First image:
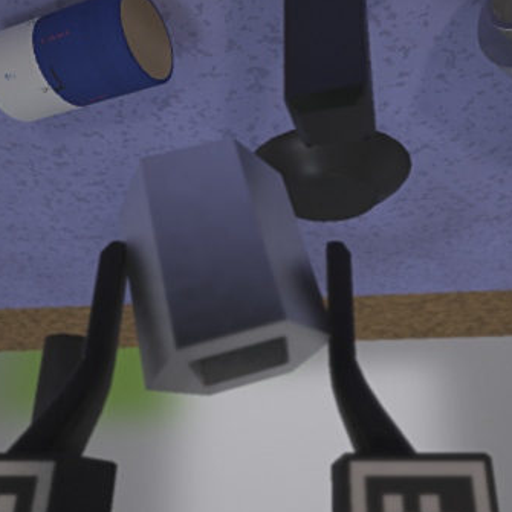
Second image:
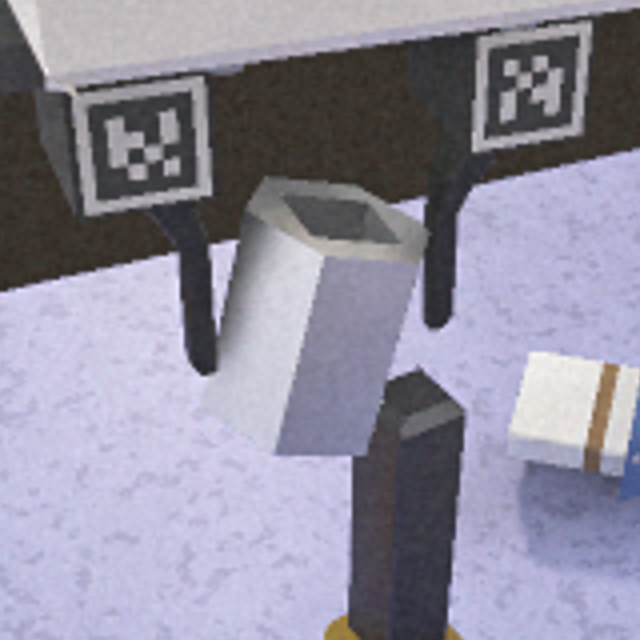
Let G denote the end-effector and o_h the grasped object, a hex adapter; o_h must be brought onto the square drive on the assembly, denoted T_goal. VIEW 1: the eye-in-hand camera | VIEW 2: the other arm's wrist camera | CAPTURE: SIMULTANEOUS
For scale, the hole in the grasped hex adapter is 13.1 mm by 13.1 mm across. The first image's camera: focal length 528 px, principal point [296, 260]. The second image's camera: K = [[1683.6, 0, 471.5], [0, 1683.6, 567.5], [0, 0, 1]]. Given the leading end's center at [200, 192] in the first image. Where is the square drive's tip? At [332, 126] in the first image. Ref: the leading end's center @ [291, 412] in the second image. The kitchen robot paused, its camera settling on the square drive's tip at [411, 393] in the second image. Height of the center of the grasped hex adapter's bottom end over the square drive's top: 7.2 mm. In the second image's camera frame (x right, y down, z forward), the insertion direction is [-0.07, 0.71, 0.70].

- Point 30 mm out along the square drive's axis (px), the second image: [421, 222]

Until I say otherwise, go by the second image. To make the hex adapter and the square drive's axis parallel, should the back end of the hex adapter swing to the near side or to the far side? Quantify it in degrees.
Near side, 11°

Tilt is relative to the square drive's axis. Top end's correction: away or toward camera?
toward

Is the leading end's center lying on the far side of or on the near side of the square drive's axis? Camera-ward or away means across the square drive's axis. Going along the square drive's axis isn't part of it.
Near side

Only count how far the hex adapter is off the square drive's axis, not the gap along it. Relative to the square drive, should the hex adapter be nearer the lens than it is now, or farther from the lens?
Farther
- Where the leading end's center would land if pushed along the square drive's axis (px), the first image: [203, 154]
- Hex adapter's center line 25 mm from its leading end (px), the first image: [235, 332]
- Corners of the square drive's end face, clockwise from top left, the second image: [362, 385], [419, 363], [459, 400], [402, 423]
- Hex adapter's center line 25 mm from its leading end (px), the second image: [332, 251]

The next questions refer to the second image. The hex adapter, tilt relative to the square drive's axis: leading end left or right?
Left

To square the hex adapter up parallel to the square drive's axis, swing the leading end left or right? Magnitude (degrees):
Right, 12°
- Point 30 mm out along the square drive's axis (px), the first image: [340, 314]
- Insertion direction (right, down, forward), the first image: [-0.01, -0.93, 0.36]

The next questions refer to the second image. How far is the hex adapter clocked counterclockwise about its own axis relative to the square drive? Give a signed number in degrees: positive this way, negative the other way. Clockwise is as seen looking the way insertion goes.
-14

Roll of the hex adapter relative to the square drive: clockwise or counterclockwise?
Clockwise

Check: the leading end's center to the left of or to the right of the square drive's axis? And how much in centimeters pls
Left, 1.7 cm

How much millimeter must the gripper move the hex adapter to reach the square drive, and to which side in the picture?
17 mm to the right
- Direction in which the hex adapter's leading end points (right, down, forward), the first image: [-0.27, -0.85, 0.44]
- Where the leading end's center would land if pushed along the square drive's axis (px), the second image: [291, 451]
